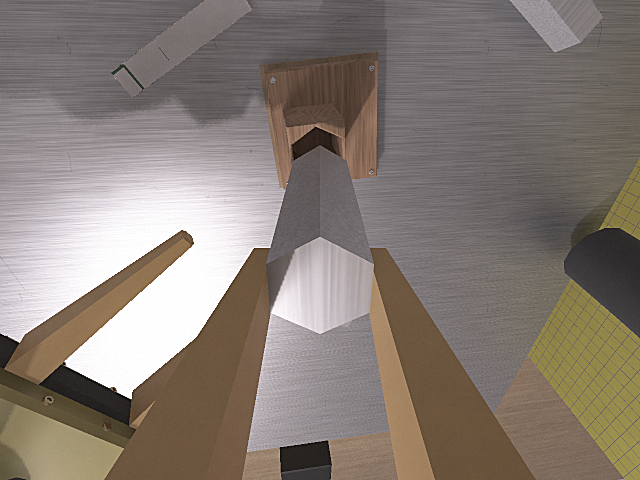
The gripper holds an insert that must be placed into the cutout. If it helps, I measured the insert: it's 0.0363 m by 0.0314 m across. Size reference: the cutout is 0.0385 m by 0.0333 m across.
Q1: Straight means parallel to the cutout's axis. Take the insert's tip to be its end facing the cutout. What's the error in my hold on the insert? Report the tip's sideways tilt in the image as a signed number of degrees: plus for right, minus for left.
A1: 6°
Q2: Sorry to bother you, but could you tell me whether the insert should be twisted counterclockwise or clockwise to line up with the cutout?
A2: Counterclockwise
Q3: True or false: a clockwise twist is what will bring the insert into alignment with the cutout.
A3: False
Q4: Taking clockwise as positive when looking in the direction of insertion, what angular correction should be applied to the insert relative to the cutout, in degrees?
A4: -5°
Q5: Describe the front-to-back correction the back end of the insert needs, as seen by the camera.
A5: Leaning away from the camera
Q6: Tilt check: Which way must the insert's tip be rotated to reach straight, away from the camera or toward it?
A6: The tip must be rotated 8° toward the camera.
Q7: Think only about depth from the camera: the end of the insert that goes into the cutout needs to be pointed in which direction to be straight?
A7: Toward the camera
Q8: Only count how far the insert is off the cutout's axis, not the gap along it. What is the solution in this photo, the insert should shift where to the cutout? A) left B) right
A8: B
